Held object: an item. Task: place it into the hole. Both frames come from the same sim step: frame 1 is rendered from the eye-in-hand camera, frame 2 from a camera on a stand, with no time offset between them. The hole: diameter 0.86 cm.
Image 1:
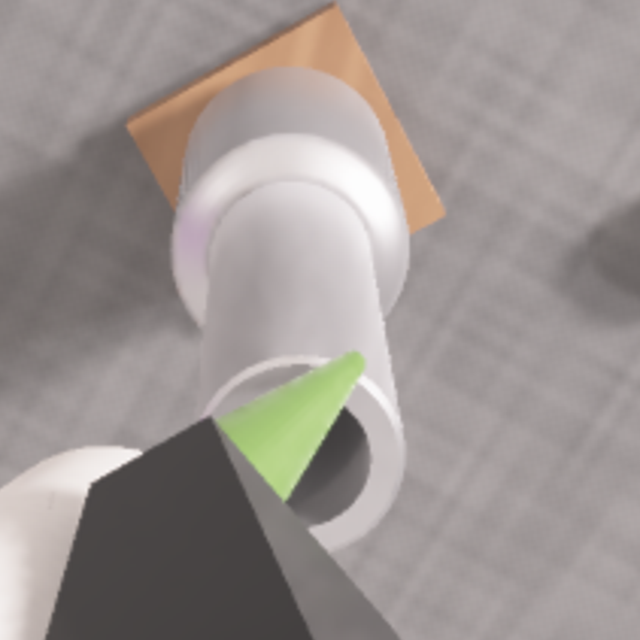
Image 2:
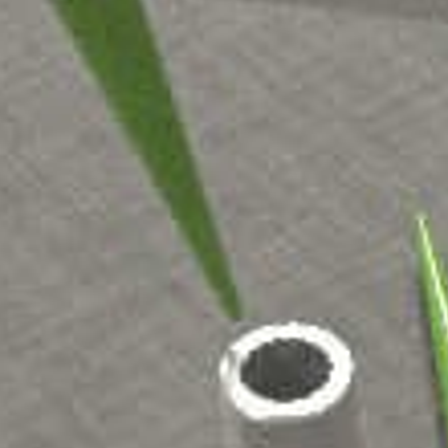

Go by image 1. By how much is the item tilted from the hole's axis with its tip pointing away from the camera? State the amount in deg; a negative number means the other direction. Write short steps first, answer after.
Tip at (352, 363)
20 mm back along its center line: (278, 433)
If it were straight, that would be at (366, 475)
The difference has a component of 46.7 px towards the camera
At about 19.21 px/mm, that's 46.7 / 19.21 = 2.4 mm
Its tail end leans asin(2.4 / 20) = 7° that way, so its tip points away from the camera
Answer: 7
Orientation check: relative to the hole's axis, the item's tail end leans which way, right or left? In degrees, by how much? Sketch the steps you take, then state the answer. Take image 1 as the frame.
Tip at (352, 363)
20 mm back along its center line: (278, 433)
If it were straight, that would be at (366, 475)
The difference has a component of 84.3 px left
At about 20.34 px/mm, that's 84.3 / 20.34 = 4.1 mm
Its tail end leans asin(4.1 / 20) = 12° that way, so its tip points right
Answer: 12° left
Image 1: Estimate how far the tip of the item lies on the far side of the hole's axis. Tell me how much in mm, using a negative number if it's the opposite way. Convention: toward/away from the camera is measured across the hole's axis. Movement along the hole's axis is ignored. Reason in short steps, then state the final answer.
Image 1: tip at (352, 363), hole at (298, 460)
Image 2: tip at (235, 315), hole at (286, 369)
Let g be the gap along the axis, d the offset away from image 1's camera, and s the offset to the right in image 1
s ≈ 3.6 mm
In image 1 it looks -5.4 mm out along the axis: 0.31 g + 0.95 d - 0.04 s = -5.4
In image 2 it looks 5.3 mm out along the axis: 0.72 g - 0.28 d + 0.64 s = 5.3
Solving: g = 1.8 mm, d = -6.1 mm
Answer: -6.1
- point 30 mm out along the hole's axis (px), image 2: (263, 113)
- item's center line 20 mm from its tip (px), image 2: (175, 178)
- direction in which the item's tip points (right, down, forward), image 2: [0.23, 0.64, 0.73]
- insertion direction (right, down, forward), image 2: [0.05, 0.77, 0.64]
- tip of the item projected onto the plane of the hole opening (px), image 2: (237, 330)
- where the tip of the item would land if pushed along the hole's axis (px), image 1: (351, 355)
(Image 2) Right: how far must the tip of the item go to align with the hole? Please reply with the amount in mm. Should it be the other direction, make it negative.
4.1
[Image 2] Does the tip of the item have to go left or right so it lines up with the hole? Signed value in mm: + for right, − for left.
4.1
